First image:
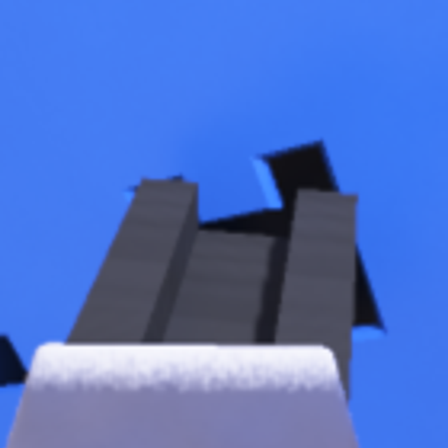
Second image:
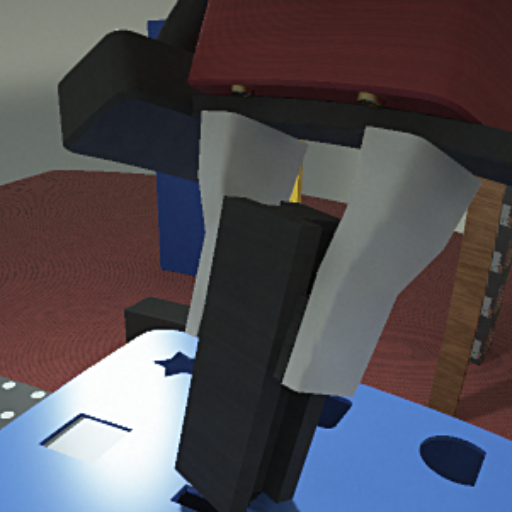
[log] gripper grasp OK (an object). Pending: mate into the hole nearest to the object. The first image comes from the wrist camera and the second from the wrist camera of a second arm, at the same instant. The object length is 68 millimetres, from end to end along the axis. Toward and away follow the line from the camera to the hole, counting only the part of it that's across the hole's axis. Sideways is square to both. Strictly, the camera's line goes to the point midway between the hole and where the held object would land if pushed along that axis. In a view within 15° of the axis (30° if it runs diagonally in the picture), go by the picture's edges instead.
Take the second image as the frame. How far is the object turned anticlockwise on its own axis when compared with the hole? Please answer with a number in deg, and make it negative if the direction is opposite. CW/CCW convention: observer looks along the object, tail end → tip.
-23
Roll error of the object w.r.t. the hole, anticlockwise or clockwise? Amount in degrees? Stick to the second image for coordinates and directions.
Clockwise, 23°
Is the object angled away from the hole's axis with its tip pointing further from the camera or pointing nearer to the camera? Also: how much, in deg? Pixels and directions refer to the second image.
Nearer, 4°
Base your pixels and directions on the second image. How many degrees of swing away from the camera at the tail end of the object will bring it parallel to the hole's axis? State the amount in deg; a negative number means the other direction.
-4
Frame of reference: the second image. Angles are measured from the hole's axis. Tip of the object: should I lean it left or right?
Right.
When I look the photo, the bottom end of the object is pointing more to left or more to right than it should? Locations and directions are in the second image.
left
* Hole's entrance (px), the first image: [254, 262]
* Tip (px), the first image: [245, 273]
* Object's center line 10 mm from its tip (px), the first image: [232, 333]
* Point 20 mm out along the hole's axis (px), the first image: [191, 374]
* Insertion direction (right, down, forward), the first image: [0.34, -0.53, 0.78]
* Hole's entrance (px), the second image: [234, 491]
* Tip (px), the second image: [233, 483]
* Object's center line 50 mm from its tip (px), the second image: [281, 292]
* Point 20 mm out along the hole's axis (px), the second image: [238, 423]
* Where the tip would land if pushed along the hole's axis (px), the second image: [233, 491]
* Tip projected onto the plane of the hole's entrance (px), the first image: [251, 262]
